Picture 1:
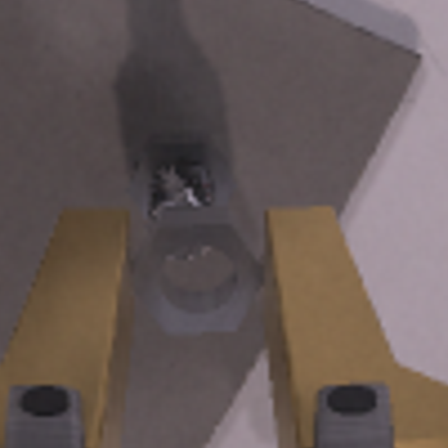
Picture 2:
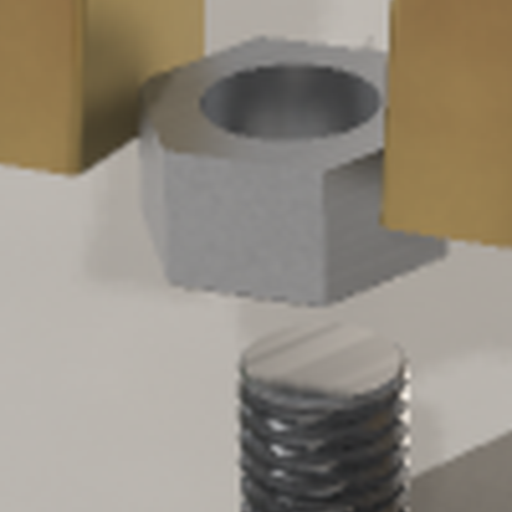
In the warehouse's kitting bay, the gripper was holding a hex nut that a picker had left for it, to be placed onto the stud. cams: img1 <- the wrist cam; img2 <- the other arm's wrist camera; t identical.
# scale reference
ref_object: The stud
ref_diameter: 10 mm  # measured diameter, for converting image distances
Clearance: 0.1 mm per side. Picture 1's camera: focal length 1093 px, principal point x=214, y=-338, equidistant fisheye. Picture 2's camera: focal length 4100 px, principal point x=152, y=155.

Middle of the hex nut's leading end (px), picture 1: x=197, y=259
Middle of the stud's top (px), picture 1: x=179, y=231
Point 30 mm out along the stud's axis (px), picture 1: x=176, y=305
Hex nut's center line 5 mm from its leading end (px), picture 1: x=197, y=271
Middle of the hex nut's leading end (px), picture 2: x=293, y=237
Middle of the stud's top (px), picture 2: x=322, y=360
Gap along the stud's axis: 6 mm
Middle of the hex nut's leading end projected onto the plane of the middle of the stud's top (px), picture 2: x=295, y=335
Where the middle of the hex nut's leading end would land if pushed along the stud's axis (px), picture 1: x=197, y=245

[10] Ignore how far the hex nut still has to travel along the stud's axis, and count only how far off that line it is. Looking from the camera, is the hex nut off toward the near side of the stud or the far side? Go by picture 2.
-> Far side

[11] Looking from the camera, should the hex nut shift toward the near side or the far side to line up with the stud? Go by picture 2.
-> Near side

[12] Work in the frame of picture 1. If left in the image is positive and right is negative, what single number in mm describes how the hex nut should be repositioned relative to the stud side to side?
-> +3 mm

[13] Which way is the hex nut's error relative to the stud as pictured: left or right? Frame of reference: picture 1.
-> Right
